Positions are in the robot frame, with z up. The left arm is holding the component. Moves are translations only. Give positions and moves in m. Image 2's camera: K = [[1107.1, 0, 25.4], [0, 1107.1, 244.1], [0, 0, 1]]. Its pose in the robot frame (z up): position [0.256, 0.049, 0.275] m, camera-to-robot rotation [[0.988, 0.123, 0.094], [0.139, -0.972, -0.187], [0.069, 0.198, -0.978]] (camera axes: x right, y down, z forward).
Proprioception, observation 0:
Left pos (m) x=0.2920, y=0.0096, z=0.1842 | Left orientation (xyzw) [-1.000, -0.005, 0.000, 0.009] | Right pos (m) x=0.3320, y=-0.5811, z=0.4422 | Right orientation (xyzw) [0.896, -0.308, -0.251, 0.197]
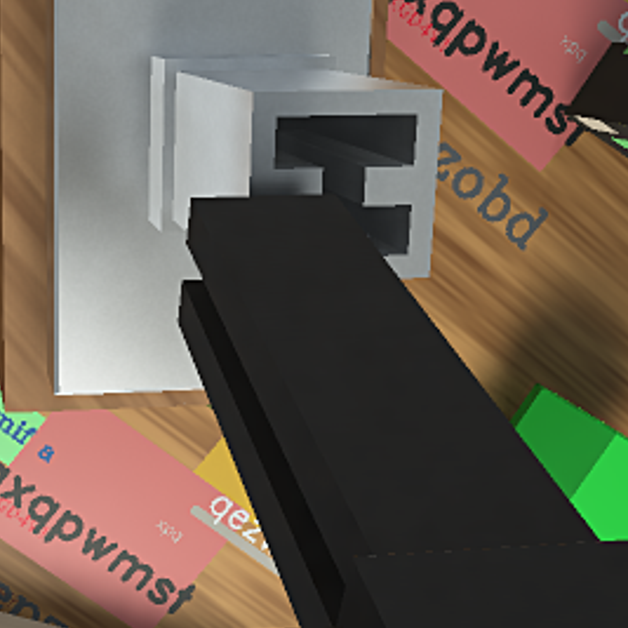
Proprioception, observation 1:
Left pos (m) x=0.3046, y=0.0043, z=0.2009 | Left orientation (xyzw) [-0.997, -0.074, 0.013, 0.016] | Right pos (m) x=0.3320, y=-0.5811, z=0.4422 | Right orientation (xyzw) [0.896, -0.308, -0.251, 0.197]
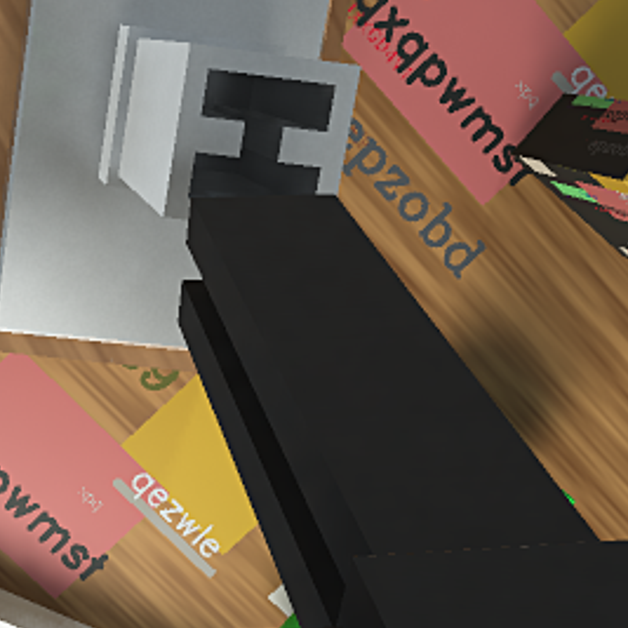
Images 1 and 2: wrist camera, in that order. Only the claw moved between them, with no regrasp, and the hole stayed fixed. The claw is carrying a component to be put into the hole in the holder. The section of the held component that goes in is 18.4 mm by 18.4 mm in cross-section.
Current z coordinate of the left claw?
0.2009 m
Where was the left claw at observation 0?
x=0.2920, y=0.0096, z=0.1842
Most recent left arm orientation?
[-0.997, -0.074, 0.013, 0.016]
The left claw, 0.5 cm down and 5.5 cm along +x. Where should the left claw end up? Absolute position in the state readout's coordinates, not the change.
x=0.3596, y=0.0043, z=0.1959
